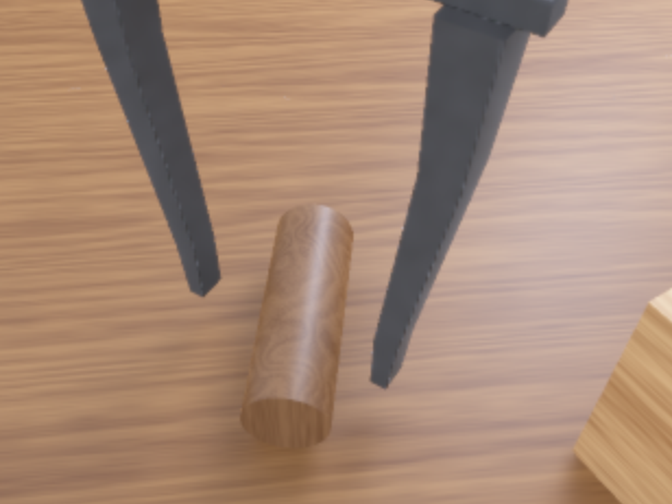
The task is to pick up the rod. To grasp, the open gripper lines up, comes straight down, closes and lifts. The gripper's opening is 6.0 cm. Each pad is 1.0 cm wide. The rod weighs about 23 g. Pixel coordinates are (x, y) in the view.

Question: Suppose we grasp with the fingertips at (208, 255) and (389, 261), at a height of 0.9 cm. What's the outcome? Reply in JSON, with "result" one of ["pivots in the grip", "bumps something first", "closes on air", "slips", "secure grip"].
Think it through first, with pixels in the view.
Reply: Way in: clear.
The fingers overlap it by 1.7 cm from their tips.
Width at the pads: 2.5 cm
Once gripped, the pads press on it head-on.
Weight: about 23 g
Center of mass: (301, 320), 3.0 cm horizontally from the middle of where it's gripped
The pads can hold that.
Answer: {"result": "secure grip"}
